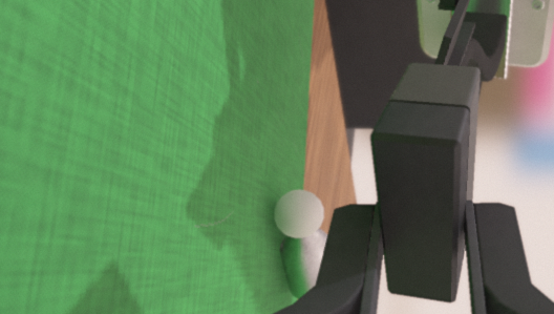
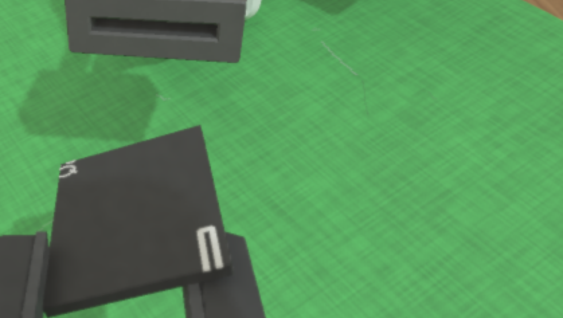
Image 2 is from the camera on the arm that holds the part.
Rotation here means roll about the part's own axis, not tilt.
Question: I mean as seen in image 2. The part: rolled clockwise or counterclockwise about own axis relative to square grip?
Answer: counterclockwise
